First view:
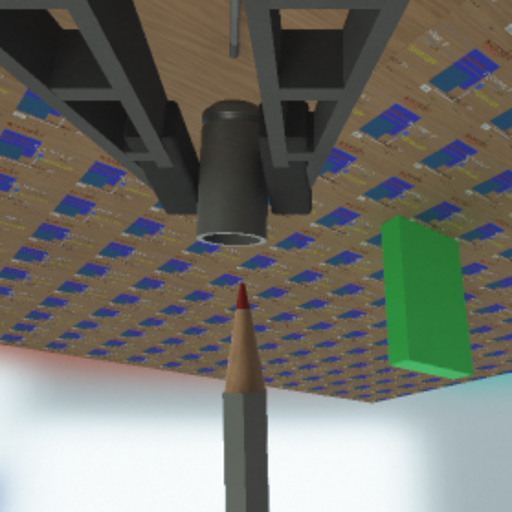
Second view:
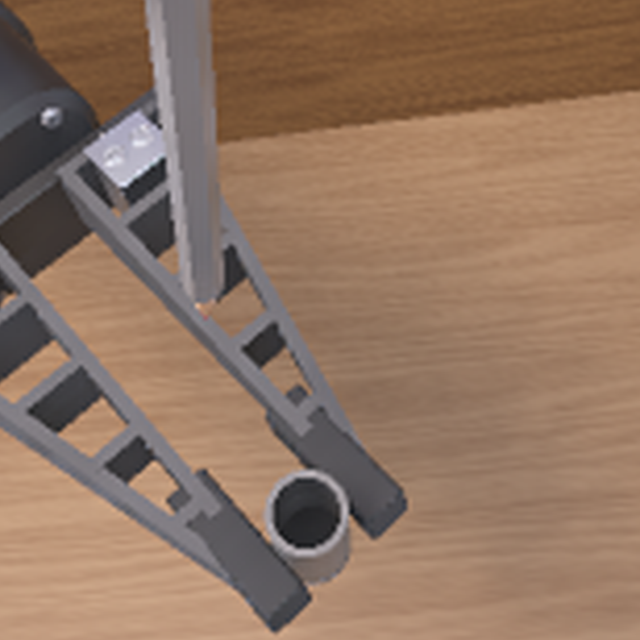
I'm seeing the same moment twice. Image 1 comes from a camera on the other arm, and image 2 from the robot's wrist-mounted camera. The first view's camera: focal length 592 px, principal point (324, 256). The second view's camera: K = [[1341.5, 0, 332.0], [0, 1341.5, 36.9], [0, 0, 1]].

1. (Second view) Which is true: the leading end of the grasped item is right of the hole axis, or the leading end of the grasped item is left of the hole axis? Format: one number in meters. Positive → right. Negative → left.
-0.009
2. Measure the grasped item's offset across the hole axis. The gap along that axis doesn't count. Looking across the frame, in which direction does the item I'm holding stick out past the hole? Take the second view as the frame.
To the left.
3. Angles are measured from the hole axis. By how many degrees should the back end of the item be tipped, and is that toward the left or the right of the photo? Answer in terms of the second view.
4.2°, toward the left.
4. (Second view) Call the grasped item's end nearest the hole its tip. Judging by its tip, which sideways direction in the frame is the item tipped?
Left
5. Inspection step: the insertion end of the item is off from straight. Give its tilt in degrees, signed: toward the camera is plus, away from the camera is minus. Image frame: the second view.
-1.8°
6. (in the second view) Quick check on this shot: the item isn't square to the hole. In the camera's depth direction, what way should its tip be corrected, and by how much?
Toward the camera, 1.8°
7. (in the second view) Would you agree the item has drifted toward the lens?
No
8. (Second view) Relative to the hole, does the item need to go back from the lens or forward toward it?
Forward toward the lens, 38 mm.
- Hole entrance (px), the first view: (231, 239)
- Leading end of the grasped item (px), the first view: (242, 282)
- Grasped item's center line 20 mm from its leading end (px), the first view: (245, 406)
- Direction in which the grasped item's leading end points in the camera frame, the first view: [-0.04, -0.99, 0.11]
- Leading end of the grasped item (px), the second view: (206, 317)
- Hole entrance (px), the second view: (306, 512)
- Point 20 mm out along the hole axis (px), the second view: (301, 487)
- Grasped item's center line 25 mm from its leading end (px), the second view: (202, 270)
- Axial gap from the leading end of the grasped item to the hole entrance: 0.015 m
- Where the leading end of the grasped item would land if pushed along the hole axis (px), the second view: (214, 341)
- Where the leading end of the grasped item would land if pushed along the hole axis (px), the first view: (245, 195)
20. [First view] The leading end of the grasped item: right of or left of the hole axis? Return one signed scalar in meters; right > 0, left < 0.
0.002
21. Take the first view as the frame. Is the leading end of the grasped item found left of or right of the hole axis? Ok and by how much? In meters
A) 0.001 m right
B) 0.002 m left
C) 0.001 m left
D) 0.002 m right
D
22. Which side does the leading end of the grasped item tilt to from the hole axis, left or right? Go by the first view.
Left
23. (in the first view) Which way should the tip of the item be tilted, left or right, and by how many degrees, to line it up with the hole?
Right, 3.5 degrees
